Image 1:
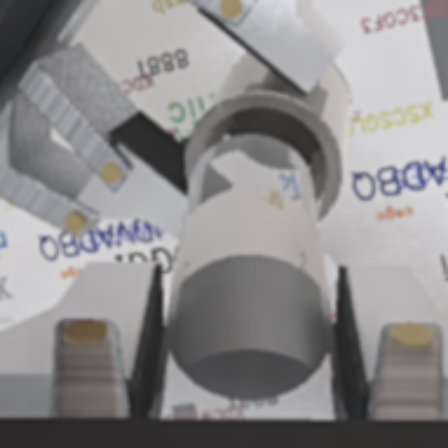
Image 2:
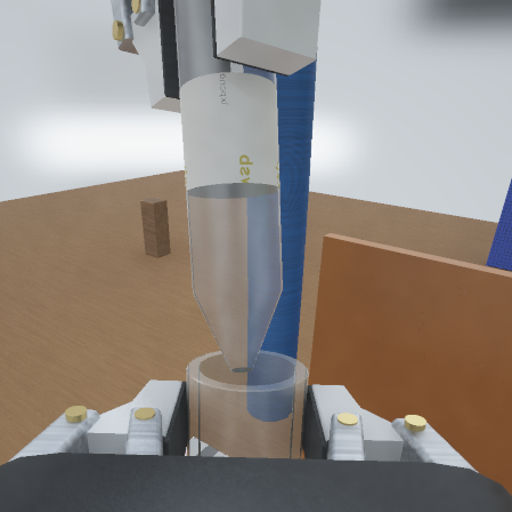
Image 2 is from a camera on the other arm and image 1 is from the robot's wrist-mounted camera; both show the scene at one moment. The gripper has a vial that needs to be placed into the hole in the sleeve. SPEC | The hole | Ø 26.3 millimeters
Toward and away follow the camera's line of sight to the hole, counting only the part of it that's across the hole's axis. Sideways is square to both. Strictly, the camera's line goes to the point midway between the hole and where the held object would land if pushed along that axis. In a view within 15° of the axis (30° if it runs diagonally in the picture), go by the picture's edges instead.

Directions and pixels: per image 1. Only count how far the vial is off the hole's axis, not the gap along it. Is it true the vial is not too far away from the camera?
Yes
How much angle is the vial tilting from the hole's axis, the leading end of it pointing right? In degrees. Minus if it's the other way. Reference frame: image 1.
-7.7
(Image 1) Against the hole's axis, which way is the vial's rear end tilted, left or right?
Right
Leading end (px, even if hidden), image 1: (251, 153)
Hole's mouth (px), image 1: (262, 169)
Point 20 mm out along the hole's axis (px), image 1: (248, 208)
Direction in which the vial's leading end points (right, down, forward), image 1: [-0.03, -0.37, 0.93]
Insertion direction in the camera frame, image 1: [0.10, -0.36, 0.93]
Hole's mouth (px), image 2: (247, 367)
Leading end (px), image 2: (241, 369)
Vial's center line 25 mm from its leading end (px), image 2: (237, 272)
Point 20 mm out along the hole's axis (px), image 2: (249, 293)
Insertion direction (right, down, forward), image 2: [-0.03, 0.96, 0.29]
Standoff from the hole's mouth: 1 mm
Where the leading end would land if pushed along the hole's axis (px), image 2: (241, 371)
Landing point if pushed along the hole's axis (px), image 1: (252, 152)
